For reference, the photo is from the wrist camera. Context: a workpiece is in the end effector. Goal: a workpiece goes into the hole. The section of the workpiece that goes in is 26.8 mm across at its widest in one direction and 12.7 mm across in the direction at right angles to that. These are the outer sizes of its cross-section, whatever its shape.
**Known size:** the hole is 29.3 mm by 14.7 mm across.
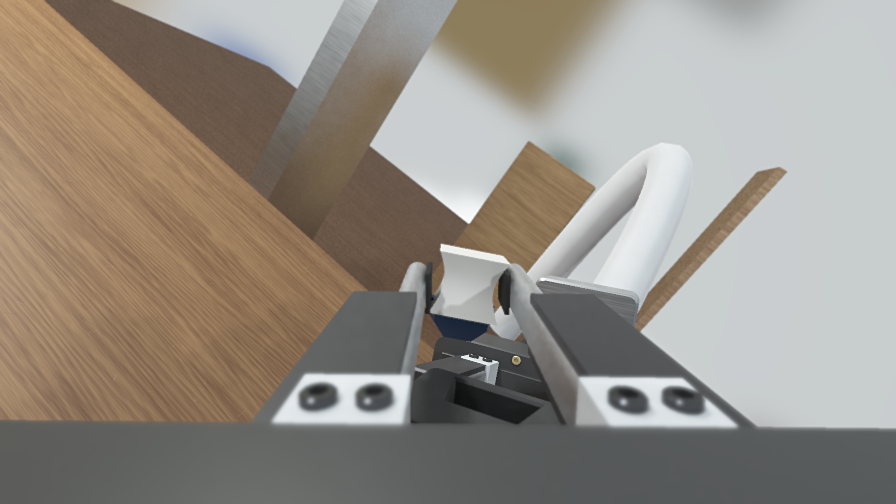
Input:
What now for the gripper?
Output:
Swing the workpiece's rear end 5° left, pivoting on its leading end. Turn it 26° clockwise, as seen from its rear end. Shift the workpiece 13.6 mm right and 34.5 mm toward the camera. Then slide it straight in.

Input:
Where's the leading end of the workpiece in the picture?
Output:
[456, 336]

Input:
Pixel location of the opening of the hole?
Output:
[489, 400]

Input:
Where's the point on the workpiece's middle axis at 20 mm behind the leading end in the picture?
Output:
[466, 287]

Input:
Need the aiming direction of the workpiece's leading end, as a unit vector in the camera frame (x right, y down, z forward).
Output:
[-0.19, 0.98, 0.10]

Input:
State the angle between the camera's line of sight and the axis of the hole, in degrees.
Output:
62

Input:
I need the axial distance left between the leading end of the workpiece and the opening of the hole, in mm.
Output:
6.4

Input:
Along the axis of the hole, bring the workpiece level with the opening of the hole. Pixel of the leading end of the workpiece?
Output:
[455, 351]
